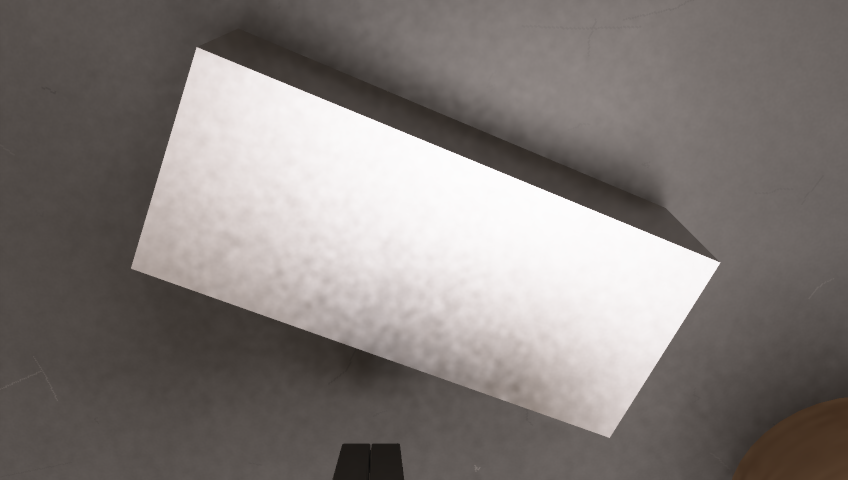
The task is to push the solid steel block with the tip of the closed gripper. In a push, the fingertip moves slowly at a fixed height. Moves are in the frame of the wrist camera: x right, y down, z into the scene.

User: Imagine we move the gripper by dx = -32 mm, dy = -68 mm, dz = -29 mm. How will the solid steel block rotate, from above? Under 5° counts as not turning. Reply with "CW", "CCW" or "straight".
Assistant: CW
